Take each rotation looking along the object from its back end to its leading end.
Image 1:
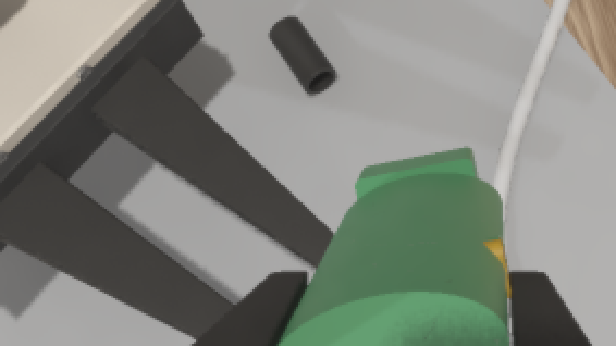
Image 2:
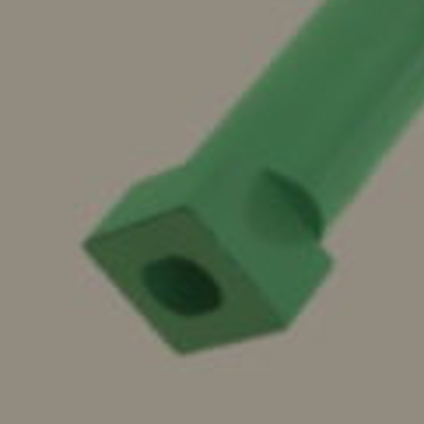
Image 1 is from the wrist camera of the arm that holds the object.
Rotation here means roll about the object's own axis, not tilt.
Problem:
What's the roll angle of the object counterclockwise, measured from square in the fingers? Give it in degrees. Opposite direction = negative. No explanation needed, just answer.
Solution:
11

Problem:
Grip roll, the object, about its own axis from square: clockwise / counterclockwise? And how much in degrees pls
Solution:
Counterclockwise, 11°
